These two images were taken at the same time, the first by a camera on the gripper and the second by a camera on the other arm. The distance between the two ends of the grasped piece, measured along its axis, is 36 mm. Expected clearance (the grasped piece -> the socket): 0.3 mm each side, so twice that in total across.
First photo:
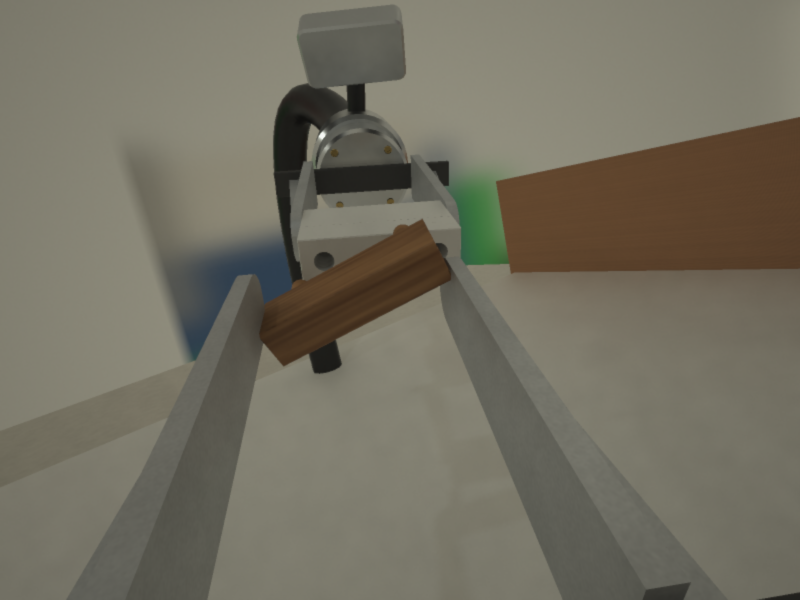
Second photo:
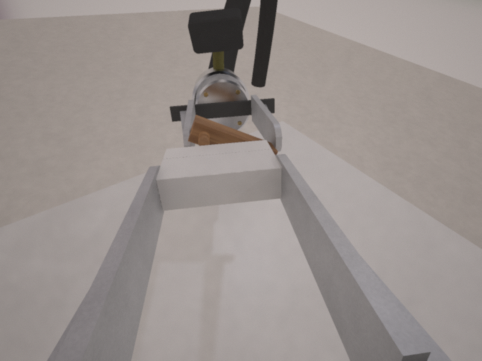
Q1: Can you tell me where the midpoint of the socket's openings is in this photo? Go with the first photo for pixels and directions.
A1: (381,256)
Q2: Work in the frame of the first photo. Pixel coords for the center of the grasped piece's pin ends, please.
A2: (351,260)
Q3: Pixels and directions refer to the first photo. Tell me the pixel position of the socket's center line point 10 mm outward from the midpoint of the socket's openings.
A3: (384,266)
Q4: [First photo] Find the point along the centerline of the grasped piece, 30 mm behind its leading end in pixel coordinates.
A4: (354,298)
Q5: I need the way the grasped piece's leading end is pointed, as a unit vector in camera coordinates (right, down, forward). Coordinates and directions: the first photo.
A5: [-0.12, -0.48, 0.87]
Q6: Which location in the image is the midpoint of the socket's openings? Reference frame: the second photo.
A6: (218,157)
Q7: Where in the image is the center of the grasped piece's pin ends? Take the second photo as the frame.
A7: (236,154)
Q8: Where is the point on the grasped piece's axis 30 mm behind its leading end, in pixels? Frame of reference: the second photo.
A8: (232,140)
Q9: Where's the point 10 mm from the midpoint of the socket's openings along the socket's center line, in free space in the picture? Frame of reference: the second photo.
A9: (217,151)
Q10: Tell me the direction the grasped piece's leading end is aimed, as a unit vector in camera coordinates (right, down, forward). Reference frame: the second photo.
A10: [0.11, 0.43, -0.90]
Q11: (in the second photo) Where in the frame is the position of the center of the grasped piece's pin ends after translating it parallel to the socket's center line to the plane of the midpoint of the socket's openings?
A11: (236,155)
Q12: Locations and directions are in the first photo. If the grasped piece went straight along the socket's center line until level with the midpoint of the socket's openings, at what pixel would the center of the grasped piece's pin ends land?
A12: (351,258)
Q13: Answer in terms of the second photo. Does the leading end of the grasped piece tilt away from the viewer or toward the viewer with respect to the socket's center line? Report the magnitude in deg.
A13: Toward, 2.2°
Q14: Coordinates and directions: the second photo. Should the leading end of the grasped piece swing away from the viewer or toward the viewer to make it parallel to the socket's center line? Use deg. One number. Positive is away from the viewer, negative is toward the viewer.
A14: 2.2
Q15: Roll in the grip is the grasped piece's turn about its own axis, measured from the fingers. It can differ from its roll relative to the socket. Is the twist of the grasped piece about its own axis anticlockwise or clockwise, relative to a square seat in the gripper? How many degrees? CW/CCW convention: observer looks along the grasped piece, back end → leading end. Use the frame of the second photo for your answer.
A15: Anticlockwise, 25.4°
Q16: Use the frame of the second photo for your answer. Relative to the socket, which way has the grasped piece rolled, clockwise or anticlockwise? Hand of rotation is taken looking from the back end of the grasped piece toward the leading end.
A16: Anticlockwise
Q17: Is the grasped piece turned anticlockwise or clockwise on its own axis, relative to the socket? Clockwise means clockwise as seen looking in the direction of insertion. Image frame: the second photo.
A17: Anticlockwise
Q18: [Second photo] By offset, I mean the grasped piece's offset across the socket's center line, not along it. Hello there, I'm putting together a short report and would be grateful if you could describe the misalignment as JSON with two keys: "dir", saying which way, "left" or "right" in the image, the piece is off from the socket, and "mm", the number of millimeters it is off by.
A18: {"dir": "right", "mm": 11.7}
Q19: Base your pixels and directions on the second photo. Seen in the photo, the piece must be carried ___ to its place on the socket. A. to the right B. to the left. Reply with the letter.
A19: B
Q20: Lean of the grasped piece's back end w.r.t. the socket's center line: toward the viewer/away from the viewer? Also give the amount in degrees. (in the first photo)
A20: Away, 2.2°
